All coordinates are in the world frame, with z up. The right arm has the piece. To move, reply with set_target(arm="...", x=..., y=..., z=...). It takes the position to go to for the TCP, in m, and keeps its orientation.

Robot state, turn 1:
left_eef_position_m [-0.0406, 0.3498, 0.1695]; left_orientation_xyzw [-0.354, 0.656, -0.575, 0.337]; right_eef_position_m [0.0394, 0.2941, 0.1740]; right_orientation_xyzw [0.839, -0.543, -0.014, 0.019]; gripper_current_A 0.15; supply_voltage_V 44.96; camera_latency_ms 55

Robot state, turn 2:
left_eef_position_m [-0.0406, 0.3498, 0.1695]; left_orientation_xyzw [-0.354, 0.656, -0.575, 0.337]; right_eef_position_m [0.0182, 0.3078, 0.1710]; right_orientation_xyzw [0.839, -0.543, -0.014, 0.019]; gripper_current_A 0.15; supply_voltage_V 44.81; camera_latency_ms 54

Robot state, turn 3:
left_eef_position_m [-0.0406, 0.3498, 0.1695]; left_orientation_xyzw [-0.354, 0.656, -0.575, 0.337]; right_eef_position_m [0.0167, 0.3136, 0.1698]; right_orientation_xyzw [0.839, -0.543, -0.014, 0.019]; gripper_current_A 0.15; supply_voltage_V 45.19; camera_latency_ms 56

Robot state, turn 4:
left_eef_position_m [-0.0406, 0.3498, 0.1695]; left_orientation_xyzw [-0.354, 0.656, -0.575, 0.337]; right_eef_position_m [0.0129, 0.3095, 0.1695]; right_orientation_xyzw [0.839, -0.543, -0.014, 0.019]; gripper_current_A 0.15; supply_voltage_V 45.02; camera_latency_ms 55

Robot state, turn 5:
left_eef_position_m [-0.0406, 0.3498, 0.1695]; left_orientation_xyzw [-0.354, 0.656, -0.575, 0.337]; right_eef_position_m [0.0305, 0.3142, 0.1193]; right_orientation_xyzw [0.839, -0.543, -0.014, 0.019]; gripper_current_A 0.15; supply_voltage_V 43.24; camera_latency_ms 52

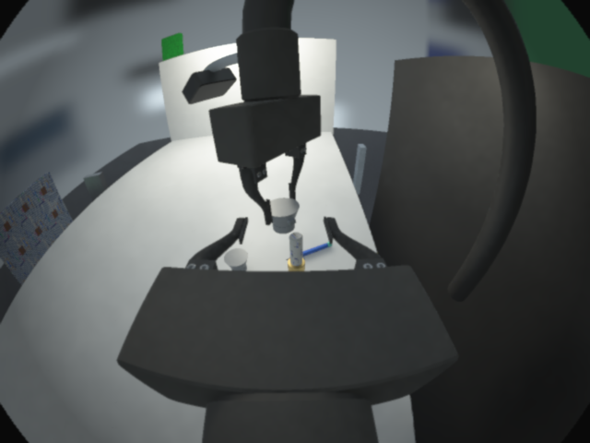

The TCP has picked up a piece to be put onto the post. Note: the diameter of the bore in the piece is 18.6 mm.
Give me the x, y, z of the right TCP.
[0.0305, 0.3142, 0.1193]
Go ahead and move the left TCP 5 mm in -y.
set_target(arm="left", x=-0.0406, y=0.3448, z=0.1695)
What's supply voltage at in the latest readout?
43.24 V
